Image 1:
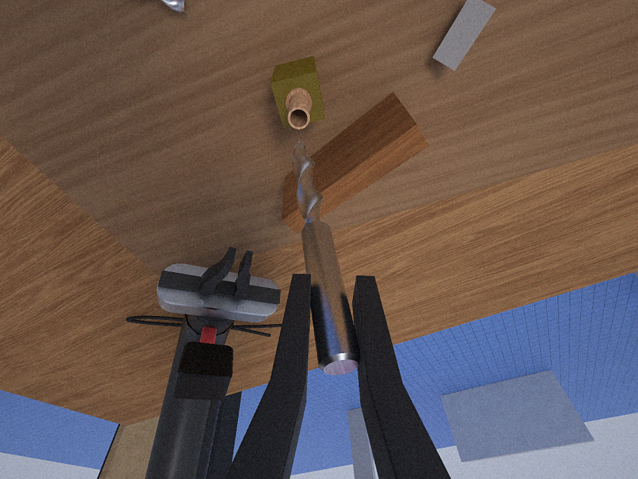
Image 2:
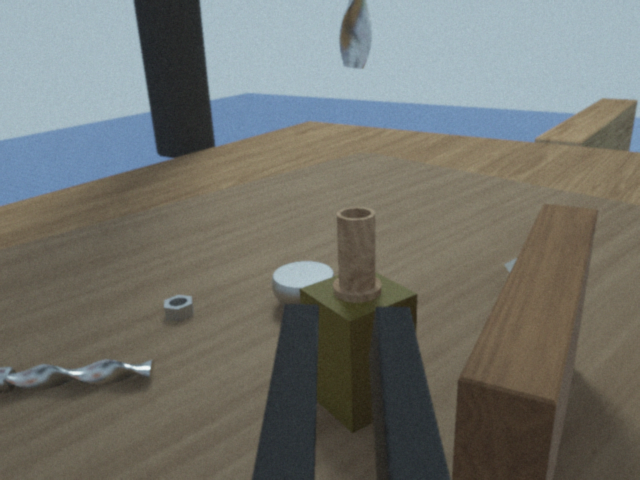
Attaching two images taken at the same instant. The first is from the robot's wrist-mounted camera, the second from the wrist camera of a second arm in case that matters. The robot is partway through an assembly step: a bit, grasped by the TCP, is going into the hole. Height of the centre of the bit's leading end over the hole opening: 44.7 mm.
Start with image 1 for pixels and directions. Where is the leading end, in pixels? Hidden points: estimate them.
x=301, y=150
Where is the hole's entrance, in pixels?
x=298, y=118
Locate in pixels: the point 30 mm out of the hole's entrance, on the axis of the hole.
x=298, y=141
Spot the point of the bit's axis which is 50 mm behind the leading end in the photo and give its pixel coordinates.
x=314, y=223
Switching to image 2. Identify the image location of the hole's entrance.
x=355, y=213
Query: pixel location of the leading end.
x=353, y=67
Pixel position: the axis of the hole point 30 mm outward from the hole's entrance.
x=353, y=119
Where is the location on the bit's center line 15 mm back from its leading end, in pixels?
x=357, y=12
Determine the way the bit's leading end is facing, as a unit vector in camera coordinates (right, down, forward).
[-0.05, 0.93, 0.38]
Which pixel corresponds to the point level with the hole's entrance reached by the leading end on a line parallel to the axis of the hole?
x=356, y=210
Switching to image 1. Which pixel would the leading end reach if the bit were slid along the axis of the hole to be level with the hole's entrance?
x=301, y=113
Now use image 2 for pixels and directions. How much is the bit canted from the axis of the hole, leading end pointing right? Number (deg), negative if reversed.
-5
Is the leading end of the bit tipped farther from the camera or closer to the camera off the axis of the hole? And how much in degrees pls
0°
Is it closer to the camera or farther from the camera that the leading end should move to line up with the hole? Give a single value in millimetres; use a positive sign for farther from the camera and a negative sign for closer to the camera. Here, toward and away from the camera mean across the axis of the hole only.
-2.9
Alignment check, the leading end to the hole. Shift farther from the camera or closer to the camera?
closer
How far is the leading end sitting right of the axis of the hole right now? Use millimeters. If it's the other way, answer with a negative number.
0.2
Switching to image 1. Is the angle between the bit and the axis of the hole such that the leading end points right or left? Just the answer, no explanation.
left
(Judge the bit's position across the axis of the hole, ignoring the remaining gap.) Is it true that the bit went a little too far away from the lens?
No
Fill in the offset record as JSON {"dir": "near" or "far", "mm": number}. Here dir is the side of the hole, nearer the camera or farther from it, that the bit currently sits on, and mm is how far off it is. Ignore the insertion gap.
{"dir": "near", "mm": 2.6}
